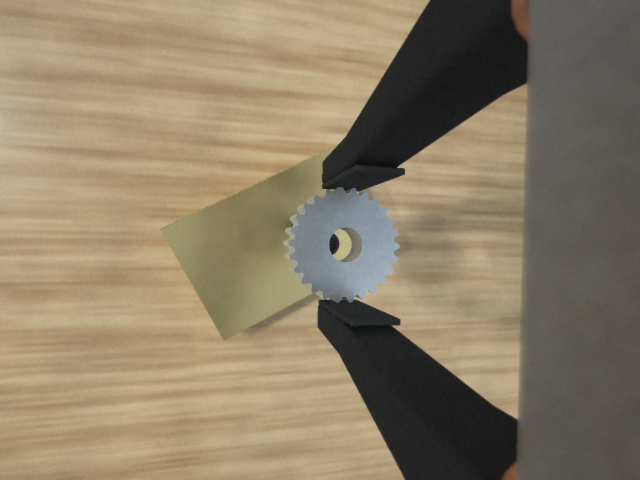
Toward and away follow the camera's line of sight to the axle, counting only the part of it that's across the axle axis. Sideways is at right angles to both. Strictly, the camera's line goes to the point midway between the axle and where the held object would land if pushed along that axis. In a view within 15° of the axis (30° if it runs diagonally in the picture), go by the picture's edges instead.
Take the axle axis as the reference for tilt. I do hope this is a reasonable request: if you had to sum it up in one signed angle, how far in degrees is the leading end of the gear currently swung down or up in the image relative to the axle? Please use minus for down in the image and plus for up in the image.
-6.8°
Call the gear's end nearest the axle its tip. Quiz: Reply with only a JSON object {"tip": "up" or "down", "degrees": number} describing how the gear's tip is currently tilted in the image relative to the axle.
{"tip": "down", "degrees": 6.8}
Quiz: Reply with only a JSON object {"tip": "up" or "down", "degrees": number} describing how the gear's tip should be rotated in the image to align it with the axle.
{"tip": "up", "degrees": 6.8}
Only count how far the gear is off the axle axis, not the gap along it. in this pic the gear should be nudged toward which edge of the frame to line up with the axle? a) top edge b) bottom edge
b
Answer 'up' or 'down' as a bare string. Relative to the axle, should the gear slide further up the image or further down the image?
down
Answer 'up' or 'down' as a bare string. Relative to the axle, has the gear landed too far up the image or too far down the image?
up
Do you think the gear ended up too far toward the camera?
No
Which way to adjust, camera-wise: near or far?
Near.
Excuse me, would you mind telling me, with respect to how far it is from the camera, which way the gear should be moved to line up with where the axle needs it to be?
Nearer the camera
